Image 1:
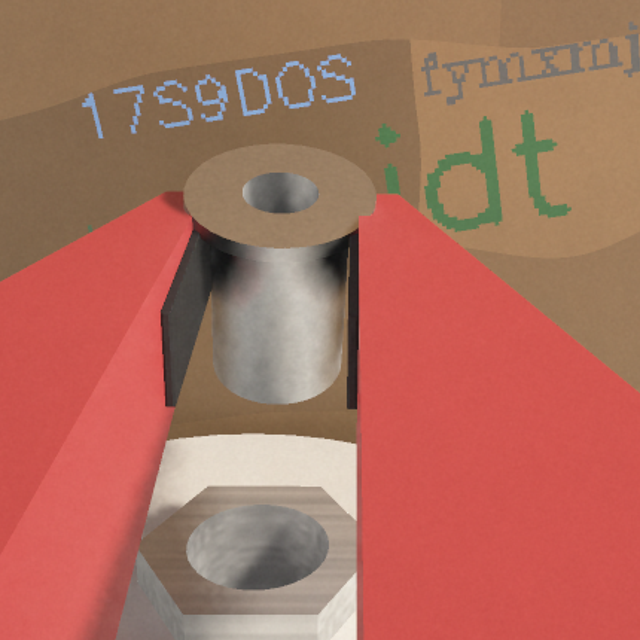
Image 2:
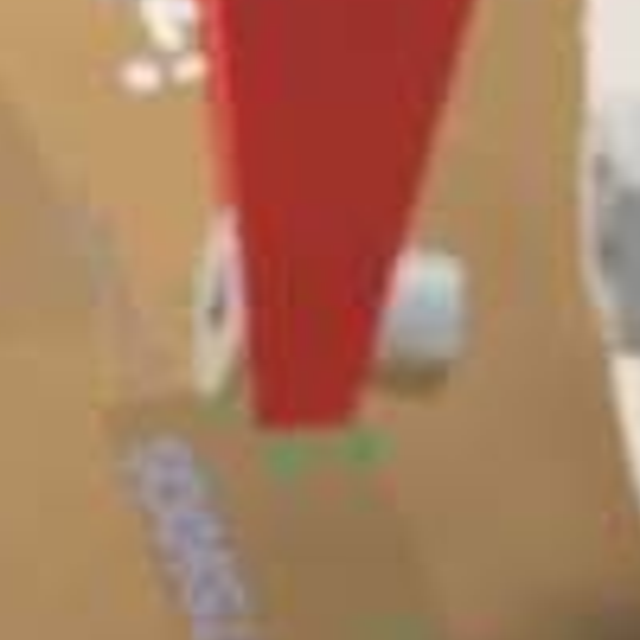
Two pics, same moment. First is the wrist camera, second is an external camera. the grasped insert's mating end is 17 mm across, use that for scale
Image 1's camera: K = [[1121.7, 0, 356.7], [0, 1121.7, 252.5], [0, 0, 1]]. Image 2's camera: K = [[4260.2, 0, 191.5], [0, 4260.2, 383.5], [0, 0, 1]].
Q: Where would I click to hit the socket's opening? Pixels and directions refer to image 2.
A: (605, 229)
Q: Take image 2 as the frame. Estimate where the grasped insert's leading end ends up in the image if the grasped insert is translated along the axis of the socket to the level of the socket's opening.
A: (593, 315)
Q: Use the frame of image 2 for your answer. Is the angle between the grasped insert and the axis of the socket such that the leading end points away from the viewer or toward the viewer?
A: away
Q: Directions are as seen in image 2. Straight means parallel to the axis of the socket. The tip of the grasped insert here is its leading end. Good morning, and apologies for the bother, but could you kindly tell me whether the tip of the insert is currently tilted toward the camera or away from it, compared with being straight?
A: Away
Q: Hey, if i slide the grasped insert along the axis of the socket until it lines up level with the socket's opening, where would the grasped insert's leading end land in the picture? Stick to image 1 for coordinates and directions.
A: (278, 478)
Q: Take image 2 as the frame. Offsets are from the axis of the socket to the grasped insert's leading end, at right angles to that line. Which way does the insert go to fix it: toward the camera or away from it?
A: Toward the camera, 11.9 mm.
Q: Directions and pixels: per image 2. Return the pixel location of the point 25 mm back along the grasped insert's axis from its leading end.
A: (232, 300)
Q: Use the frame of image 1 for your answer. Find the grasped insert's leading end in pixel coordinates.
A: (277, 360)
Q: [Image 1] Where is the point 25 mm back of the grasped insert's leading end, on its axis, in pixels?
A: (280, 203)
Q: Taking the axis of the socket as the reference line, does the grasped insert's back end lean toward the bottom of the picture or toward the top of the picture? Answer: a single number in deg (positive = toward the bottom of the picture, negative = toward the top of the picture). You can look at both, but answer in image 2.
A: -12
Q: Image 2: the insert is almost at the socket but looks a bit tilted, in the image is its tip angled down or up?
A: its tip is angled down.
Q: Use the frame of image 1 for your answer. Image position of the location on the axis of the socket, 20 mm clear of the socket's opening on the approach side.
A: (255, 404)
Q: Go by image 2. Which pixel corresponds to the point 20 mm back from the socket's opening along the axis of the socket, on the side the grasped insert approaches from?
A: (431, 243)
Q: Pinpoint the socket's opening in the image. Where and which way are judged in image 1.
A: (258, 544)
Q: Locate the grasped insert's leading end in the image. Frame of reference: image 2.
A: (438, 328)
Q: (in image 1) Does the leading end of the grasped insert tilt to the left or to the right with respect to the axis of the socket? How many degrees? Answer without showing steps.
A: left, 1°
